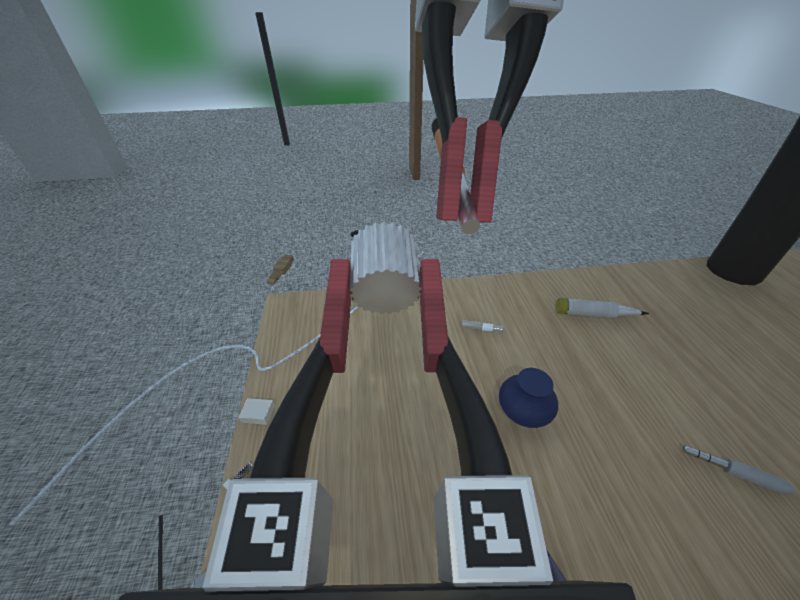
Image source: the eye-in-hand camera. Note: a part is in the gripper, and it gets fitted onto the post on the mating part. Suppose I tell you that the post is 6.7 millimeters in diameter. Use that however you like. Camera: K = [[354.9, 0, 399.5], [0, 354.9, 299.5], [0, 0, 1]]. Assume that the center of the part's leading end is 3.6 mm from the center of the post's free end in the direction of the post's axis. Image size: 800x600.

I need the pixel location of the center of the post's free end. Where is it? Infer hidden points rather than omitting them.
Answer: (470, 227)
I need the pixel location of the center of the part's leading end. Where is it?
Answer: (383, 246)
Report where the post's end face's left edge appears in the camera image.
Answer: (461, 228)
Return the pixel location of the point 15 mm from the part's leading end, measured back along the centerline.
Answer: (385, 279)
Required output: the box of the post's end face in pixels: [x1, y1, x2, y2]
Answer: [461, 219, 480, 234]
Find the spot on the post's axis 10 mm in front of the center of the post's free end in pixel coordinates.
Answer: (476, 246)
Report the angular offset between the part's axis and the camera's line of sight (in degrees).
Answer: 45
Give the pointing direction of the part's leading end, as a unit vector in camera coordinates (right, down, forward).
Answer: [-0.06, -0.80, 0.60]
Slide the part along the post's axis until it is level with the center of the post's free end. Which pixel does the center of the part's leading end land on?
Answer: (383, 240)
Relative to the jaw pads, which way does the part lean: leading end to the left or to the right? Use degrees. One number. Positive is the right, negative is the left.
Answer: -3
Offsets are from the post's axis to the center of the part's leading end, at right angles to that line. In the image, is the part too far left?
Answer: Yes
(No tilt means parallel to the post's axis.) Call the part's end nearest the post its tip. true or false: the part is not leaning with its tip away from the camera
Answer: true
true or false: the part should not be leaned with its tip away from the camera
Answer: false
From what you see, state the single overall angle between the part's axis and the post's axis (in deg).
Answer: 2
